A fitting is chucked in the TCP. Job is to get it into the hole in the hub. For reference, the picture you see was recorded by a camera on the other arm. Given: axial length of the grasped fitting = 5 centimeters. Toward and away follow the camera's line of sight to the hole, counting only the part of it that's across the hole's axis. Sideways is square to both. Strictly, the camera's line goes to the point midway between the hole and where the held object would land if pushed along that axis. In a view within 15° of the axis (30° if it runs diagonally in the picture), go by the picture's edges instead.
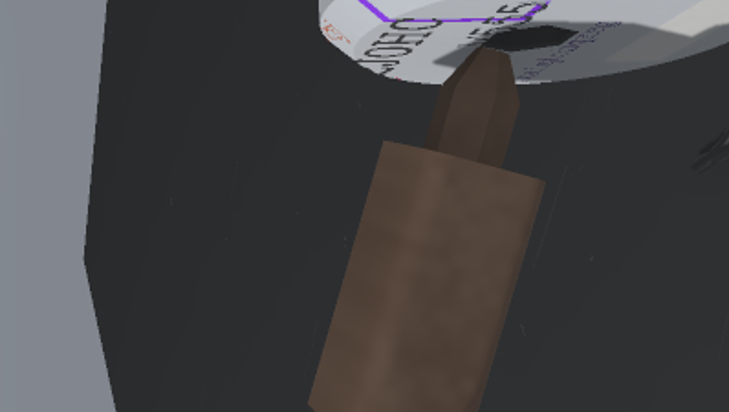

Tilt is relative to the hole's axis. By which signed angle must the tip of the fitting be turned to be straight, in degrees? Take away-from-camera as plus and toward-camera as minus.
+8°
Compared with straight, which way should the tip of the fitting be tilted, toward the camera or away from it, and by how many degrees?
Away from the camera, 8°
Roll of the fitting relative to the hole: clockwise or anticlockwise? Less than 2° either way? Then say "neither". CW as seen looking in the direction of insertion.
clockwise
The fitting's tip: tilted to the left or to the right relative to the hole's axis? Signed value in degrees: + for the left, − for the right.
-20
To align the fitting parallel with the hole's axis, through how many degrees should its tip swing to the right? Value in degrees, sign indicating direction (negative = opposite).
-20
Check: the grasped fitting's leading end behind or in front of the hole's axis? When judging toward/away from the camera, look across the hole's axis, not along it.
in front
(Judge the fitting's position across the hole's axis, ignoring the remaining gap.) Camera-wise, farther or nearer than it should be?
Nearer
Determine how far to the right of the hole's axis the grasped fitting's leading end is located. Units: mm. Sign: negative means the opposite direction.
-2.4
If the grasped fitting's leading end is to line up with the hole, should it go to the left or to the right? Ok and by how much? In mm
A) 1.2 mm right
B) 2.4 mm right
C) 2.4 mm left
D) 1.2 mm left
B
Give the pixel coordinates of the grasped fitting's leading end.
(492, 50)
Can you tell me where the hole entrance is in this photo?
(528, 39)
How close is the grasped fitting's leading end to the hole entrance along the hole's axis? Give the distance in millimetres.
0.9 mm
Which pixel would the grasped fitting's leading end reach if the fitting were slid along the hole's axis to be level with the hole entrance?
(491, 38)
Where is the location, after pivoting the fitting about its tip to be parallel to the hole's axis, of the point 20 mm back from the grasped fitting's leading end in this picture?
(519, 341)
